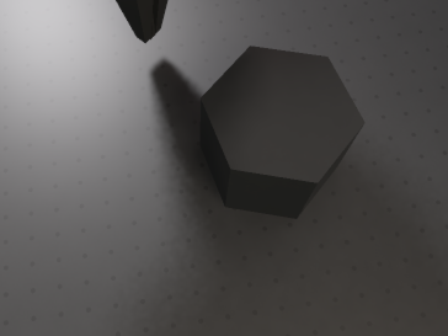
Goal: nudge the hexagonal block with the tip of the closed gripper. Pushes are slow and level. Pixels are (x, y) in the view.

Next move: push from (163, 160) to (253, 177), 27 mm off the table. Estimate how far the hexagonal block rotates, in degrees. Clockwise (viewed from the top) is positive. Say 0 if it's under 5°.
-24
